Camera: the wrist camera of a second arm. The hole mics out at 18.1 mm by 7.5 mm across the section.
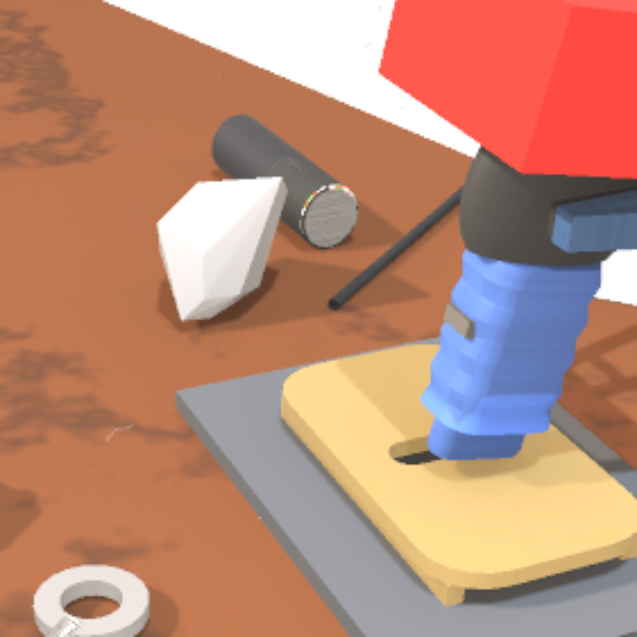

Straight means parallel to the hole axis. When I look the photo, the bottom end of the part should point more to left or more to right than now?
right

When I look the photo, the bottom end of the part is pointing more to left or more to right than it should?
left

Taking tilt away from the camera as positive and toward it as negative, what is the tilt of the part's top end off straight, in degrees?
+5°

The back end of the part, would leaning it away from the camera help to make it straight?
No

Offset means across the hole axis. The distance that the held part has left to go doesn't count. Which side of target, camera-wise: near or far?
Near.

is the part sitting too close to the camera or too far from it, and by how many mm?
too close to the camera, 4.6 mm

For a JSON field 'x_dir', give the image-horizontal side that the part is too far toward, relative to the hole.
right

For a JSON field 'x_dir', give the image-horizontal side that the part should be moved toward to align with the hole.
left

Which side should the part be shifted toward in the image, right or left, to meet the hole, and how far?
Left, 5.6 mm
